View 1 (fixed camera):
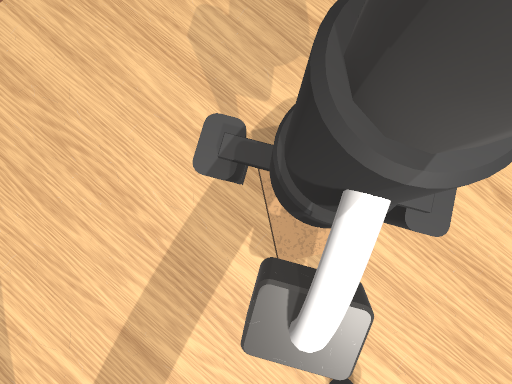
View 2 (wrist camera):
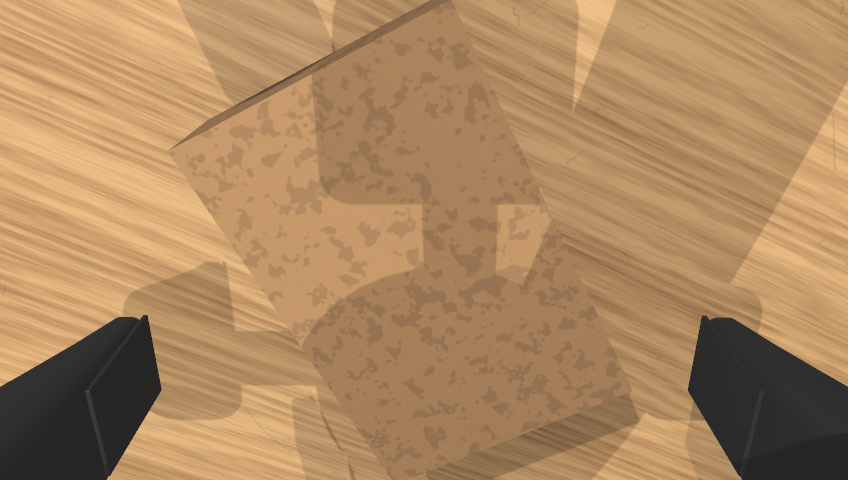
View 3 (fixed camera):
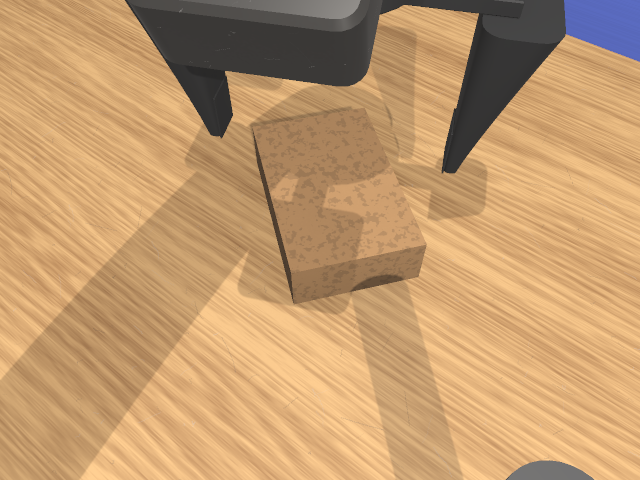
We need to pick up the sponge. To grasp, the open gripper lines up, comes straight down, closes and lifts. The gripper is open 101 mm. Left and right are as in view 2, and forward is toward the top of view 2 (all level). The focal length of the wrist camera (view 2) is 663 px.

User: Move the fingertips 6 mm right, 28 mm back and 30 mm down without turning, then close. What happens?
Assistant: It's held firmly, and lifts cleanly.
